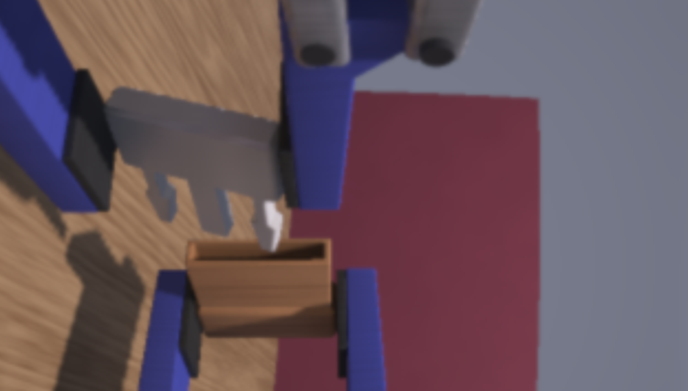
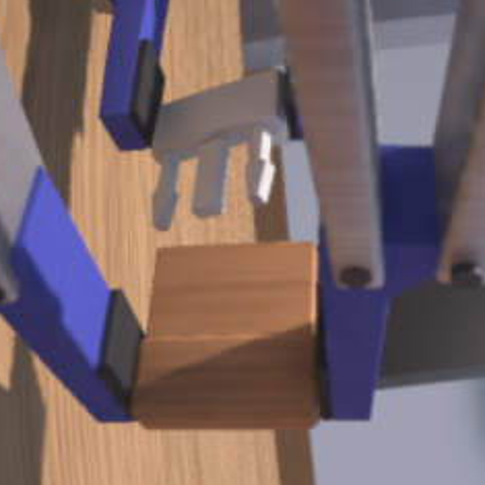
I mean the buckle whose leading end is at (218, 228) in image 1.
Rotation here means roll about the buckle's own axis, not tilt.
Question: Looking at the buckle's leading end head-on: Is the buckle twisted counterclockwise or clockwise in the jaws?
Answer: counterclockwise
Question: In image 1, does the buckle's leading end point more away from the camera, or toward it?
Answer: away
